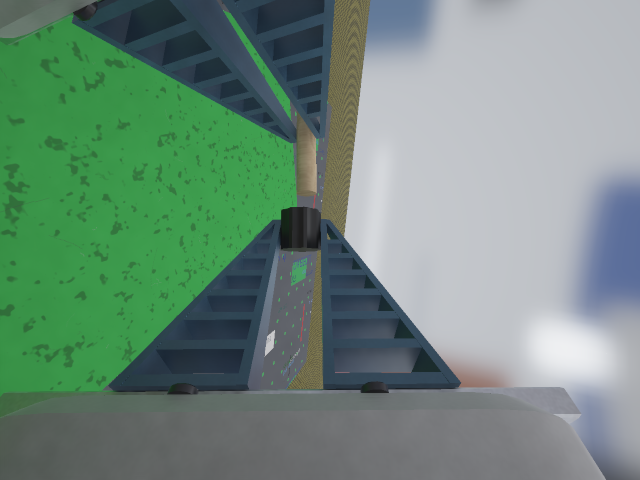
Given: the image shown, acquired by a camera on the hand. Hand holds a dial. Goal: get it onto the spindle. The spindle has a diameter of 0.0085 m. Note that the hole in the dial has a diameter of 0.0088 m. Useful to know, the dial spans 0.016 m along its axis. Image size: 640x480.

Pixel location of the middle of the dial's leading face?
(300, 211)

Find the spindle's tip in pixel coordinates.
(306, 193)

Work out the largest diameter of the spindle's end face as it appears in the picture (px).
20 px

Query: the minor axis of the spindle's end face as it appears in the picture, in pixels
6 px

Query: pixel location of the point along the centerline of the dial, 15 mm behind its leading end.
(300, 247)

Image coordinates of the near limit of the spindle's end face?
(306, 190)

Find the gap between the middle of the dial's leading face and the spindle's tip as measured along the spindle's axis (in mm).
8.2 mm

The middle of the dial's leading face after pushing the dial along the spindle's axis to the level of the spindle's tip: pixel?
(300, 192)

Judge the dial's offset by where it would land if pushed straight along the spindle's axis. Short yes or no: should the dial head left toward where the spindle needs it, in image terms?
No

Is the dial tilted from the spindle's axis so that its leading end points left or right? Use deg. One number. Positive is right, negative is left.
0.1

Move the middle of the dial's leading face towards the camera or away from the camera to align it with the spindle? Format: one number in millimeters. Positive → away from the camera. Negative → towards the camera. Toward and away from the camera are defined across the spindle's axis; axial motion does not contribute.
1.4

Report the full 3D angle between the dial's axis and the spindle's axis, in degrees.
0.5°
